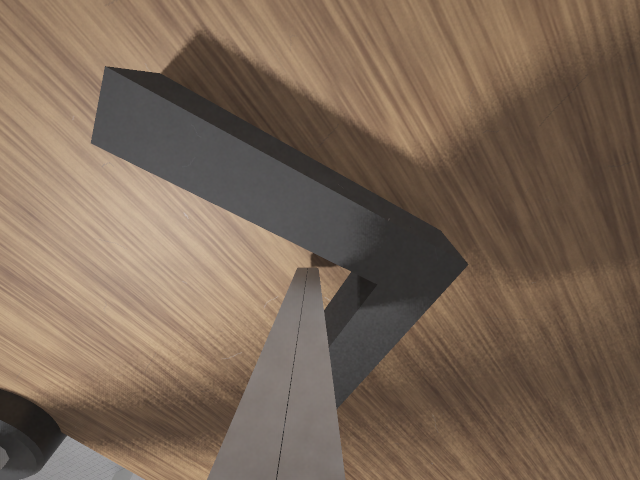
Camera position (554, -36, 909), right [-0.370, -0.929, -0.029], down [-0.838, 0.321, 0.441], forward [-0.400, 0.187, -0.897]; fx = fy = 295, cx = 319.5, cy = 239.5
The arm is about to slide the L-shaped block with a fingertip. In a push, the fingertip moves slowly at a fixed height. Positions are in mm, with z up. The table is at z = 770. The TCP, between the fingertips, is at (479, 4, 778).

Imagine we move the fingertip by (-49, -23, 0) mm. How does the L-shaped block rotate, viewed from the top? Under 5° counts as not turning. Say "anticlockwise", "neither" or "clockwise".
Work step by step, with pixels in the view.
The push goes from (308, 272) to (376, 327).
In the view, it goes mostly right.
The center of mass is at (314, 285). Projected to the push's height, it's at (315, 275).
The push's line passes through the center of mass.
Pushing right, through the center of mass, slides it with almost no turn.
Answer: neither
